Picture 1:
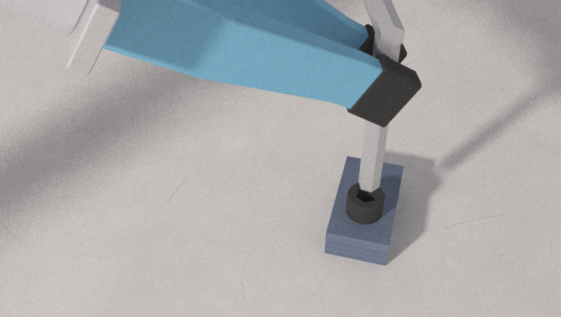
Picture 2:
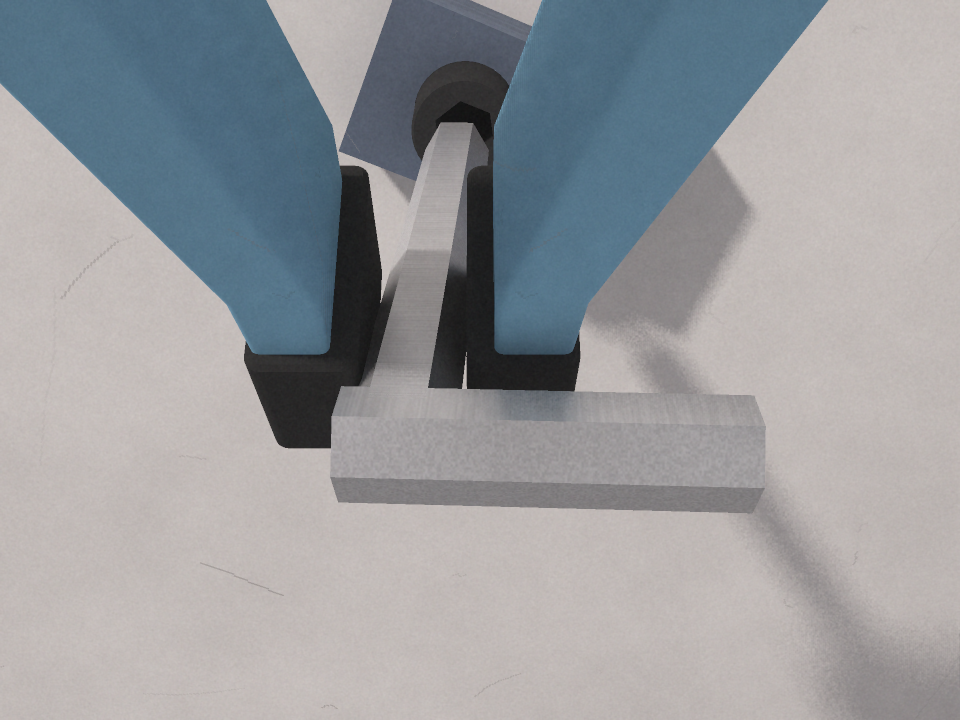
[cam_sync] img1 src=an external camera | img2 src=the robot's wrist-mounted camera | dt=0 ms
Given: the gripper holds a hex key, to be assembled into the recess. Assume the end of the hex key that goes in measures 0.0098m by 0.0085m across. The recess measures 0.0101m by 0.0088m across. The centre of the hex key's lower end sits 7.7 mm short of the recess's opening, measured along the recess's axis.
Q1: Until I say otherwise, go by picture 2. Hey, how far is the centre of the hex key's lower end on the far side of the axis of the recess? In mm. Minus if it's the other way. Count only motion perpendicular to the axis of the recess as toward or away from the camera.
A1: 0.3
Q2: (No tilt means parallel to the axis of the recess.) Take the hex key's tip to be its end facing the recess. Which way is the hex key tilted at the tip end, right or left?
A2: Right
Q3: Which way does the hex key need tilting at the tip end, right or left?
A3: Left
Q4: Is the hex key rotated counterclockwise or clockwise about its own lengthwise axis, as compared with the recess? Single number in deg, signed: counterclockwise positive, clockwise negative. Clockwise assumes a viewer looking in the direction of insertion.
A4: 22
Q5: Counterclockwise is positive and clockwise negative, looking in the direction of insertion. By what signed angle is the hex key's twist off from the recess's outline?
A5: +22°
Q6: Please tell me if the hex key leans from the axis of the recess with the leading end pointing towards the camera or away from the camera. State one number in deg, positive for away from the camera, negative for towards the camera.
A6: 1
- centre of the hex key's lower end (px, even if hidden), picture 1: (368, 184)
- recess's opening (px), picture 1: (366, 194)
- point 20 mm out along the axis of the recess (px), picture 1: (370, 164)
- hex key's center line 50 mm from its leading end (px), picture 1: (379, 102)
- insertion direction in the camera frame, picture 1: [0.01, 0.72, 0.70]
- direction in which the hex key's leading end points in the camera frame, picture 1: [0.02, 0.68, 0.73]
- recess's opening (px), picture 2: (464, 132)
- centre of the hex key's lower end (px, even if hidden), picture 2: (457, 148)
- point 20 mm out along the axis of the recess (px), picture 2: (463, 173)
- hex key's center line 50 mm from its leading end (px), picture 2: (431, 279)
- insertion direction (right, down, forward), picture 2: [0.00, -0.49, 0.87]
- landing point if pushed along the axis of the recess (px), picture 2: (458, 133)
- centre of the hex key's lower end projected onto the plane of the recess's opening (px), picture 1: (367, 196)
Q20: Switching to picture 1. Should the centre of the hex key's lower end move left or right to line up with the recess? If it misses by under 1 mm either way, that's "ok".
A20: ok
